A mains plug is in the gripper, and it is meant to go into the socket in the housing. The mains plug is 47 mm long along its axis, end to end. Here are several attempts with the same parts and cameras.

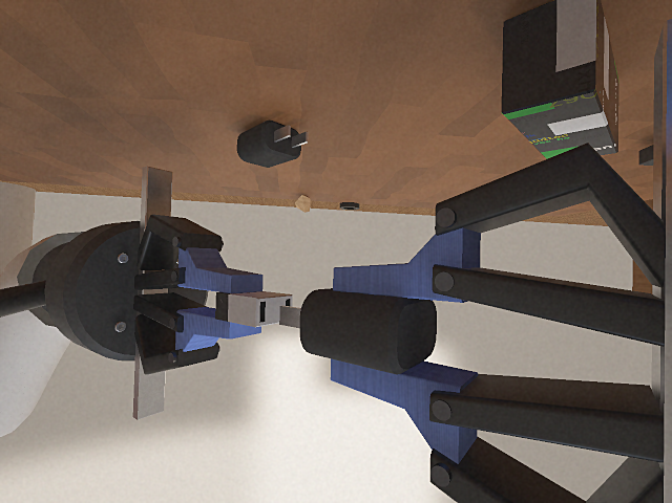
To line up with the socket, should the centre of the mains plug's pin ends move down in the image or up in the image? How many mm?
0 mm
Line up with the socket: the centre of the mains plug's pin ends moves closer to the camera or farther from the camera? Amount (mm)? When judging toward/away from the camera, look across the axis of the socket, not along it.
0 mm
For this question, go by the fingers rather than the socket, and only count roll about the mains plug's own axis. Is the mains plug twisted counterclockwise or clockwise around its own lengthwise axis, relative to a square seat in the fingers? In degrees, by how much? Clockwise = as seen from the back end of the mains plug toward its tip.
0°
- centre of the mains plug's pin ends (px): (293, 312)
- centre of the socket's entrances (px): (275, 310)

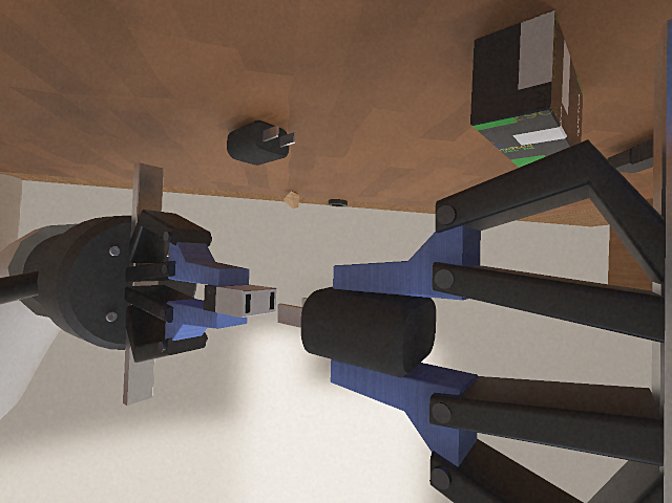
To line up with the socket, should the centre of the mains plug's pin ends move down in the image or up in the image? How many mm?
up, 1 mm
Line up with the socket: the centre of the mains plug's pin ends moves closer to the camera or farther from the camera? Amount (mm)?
farther, 5 mm
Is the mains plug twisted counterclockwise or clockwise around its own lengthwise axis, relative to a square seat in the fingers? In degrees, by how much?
counterclockwise, 4°
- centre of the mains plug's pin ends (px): (291, 309)
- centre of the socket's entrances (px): (260, 302)

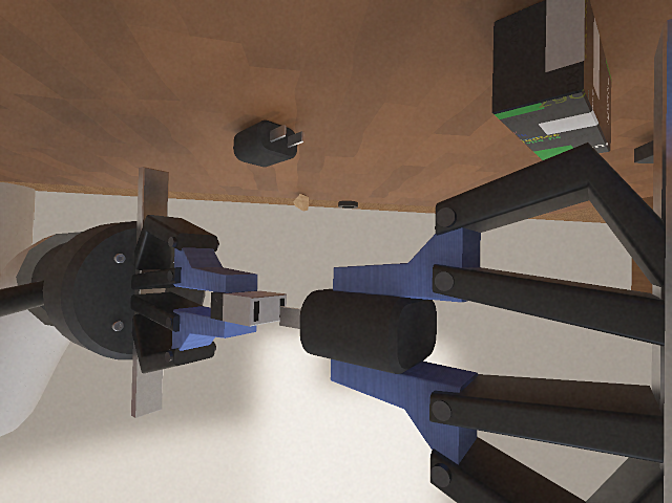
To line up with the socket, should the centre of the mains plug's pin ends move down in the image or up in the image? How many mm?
0 mm
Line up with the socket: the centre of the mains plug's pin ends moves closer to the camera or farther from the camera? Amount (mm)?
0 mm
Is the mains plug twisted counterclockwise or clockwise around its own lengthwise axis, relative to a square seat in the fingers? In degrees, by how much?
0°
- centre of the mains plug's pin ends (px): (293, 313)
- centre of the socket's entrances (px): (269, 309)

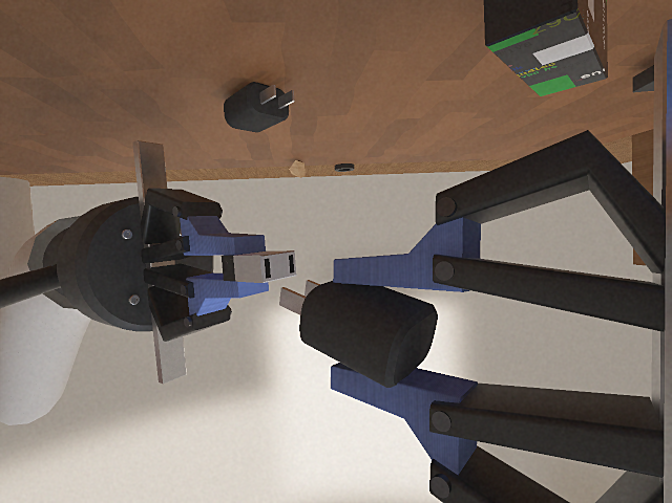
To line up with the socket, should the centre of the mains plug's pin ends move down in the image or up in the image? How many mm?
up, 9 mm
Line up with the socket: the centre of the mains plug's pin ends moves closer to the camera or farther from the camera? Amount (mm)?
farther, 5 mm
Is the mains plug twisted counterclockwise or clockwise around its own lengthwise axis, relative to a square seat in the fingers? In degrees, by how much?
counterclockwise, 9°
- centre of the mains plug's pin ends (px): (293, 291)
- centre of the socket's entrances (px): (280, 266)

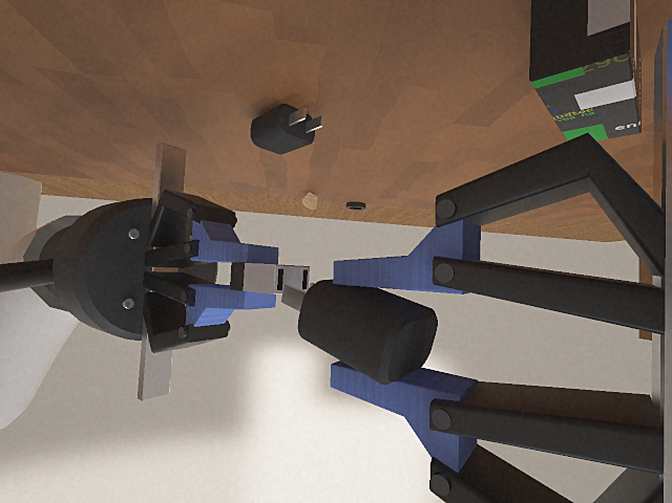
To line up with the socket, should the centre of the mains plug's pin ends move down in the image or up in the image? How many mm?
up, 4 mm
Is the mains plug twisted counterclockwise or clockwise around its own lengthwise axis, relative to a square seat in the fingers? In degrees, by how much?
0°
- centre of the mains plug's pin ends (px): (296, 291)
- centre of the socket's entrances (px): (293, 279)

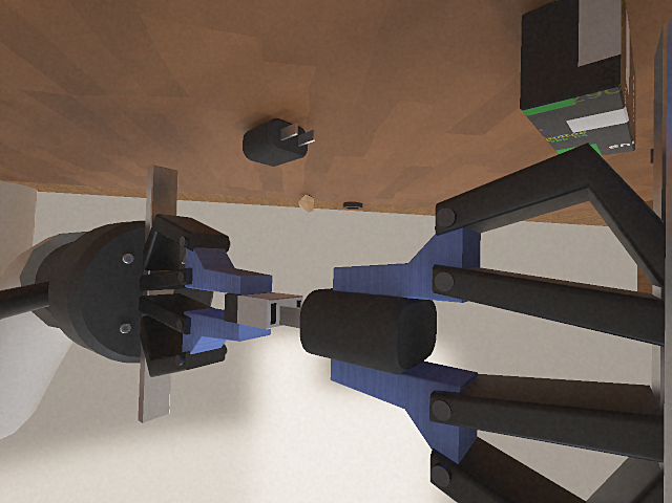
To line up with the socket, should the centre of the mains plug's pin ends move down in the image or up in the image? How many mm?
0 mm
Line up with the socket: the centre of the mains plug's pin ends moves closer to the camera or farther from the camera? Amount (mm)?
0 mm
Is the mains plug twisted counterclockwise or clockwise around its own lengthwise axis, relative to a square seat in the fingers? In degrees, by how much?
0°
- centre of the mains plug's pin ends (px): (293, 312)
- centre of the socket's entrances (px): (286, 311)
